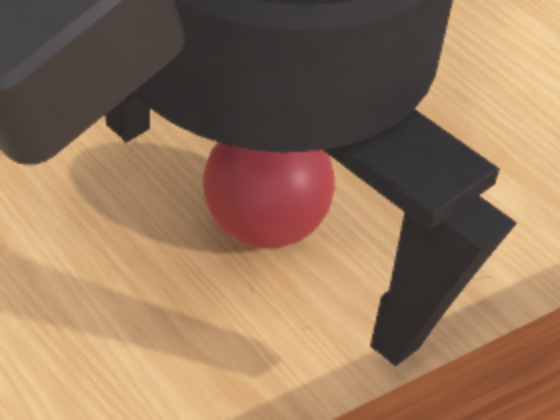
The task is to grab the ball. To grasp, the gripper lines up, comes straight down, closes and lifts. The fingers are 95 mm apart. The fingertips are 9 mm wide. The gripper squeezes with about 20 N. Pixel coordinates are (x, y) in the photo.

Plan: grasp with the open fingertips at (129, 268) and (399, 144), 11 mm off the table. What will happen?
It's held firmly, and lifts cleanly.
